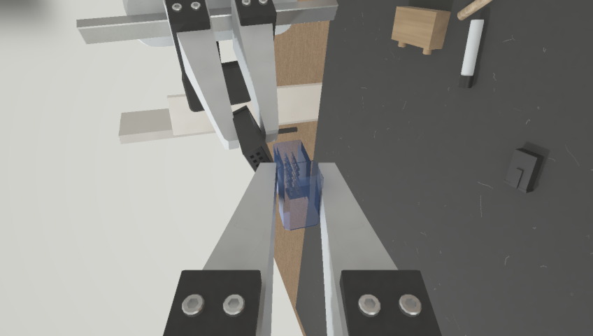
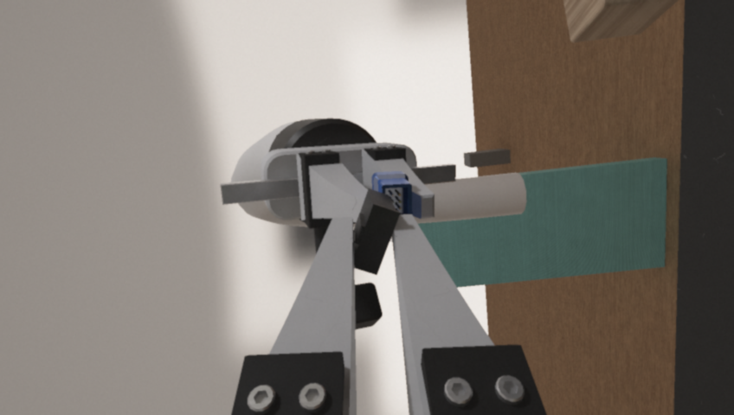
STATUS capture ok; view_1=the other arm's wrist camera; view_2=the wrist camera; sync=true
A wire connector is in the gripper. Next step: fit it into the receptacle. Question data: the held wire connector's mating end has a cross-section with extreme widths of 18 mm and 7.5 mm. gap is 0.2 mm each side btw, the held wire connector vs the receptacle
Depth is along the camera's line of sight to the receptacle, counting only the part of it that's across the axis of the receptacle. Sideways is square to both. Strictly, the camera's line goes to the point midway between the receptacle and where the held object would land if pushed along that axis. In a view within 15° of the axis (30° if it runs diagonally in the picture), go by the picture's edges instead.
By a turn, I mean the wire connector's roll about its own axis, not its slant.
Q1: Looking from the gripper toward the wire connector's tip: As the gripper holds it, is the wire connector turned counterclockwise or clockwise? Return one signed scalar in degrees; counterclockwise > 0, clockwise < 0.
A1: -22
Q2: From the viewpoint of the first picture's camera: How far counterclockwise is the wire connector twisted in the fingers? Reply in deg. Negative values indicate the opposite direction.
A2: +22
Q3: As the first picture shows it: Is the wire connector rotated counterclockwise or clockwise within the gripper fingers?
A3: Counterclockwise
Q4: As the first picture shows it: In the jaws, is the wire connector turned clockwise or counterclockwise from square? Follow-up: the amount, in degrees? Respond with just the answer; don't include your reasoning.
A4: Counterclockwise, 22 degrees
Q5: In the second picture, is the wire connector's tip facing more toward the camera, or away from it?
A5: Away
